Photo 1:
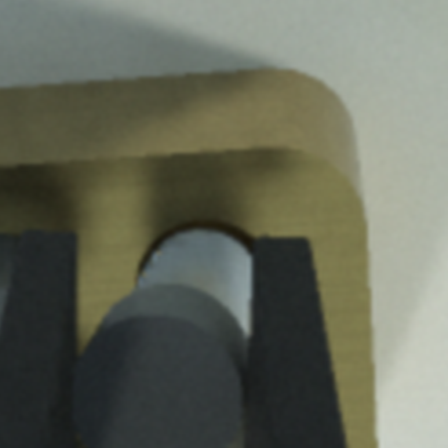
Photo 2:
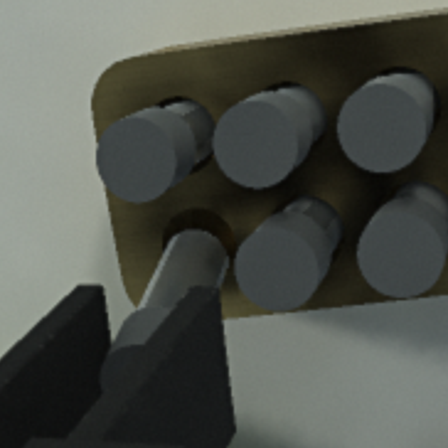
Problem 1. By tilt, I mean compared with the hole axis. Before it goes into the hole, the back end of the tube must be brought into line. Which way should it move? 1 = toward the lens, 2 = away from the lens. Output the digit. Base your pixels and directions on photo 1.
2

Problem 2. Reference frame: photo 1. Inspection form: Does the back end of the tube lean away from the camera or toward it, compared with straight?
The back end leans 11° toward the camera.

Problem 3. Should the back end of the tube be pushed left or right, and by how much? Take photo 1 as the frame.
Right, 4°

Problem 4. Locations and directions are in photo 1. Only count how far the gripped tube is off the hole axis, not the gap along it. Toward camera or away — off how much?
1.0 mm toward the camera.
